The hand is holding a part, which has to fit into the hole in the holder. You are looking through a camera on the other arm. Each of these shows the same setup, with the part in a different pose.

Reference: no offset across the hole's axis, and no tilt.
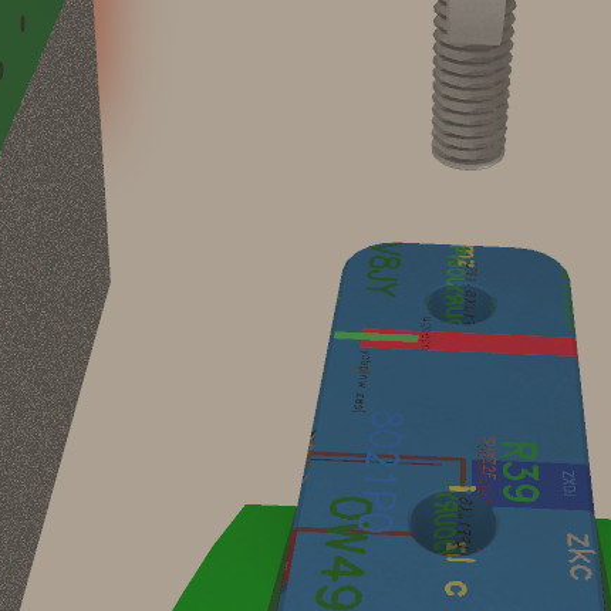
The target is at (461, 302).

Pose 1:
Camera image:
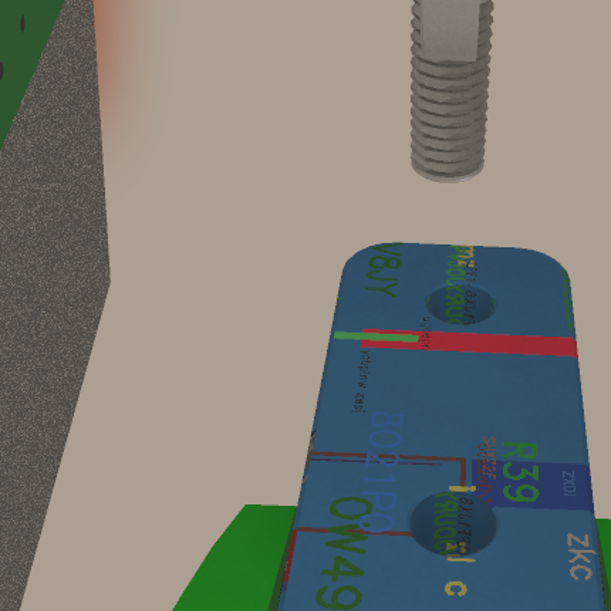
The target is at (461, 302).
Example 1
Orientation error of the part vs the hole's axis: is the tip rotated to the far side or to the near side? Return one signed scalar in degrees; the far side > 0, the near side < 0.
1
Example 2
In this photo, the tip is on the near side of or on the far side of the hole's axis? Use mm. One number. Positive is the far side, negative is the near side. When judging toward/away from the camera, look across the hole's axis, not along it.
-0.6
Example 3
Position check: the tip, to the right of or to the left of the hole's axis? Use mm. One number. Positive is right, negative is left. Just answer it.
-2.7

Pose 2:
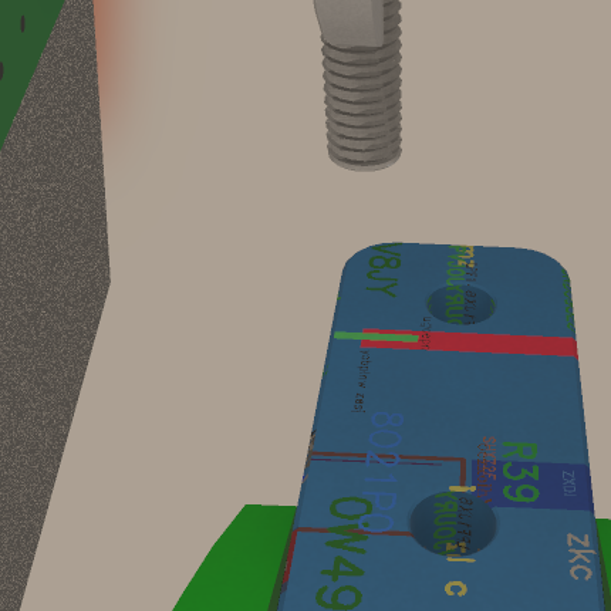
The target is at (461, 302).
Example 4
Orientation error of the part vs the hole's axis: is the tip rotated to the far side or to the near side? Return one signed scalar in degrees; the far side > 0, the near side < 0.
0
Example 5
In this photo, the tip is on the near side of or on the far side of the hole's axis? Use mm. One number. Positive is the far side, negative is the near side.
0.5
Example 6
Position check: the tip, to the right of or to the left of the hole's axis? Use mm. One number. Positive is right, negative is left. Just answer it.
-13.7

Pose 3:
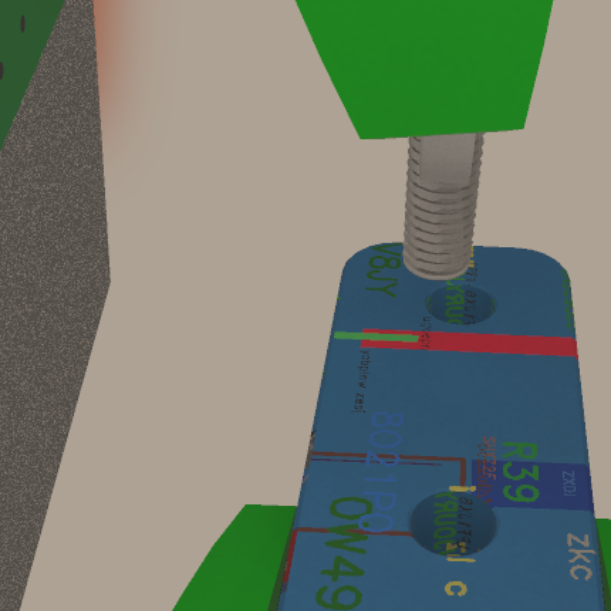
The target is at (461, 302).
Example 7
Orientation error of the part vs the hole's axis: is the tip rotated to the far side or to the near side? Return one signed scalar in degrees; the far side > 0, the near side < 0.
1
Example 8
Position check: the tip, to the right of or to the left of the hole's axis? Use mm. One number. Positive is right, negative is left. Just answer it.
-3.8

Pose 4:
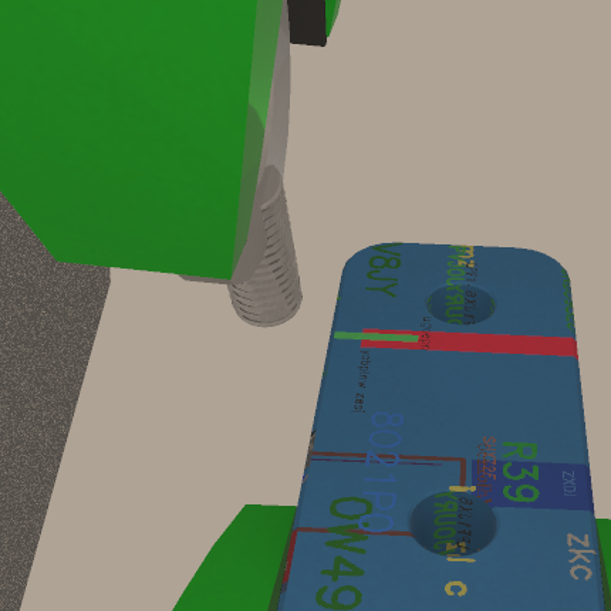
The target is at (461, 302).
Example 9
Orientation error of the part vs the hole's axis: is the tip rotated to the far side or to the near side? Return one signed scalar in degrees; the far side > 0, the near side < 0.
16
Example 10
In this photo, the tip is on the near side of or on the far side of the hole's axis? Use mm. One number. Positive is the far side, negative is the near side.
-3.2
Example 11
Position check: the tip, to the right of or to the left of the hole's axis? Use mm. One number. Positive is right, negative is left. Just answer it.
-28.0

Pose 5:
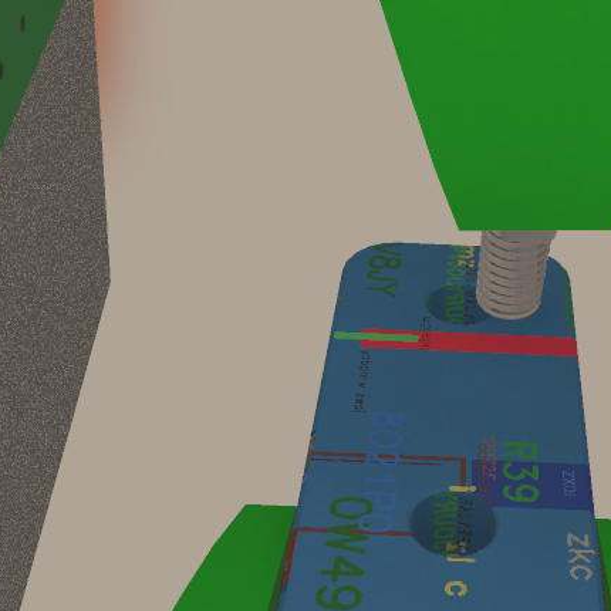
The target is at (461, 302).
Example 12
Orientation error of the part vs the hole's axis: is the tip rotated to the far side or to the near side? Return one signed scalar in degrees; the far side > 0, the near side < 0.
5
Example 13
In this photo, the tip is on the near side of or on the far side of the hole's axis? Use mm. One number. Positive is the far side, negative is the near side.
0.8
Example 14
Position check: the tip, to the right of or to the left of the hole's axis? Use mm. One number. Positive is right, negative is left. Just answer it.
6.9

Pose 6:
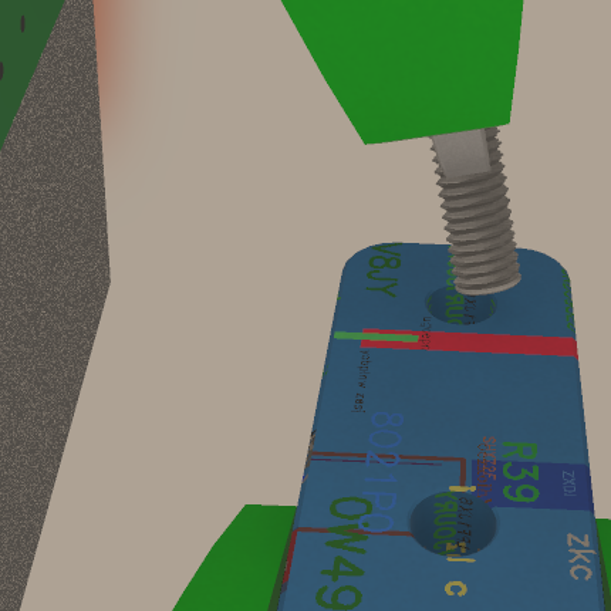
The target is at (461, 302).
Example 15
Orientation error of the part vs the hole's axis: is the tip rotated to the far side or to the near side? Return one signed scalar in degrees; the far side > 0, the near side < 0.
-18
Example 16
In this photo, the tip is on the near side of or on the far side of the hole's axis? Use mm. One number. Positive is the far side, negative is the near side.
-1.3
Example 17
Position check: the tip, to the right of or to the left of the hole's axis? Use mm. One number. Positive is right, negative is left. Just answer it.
3.9
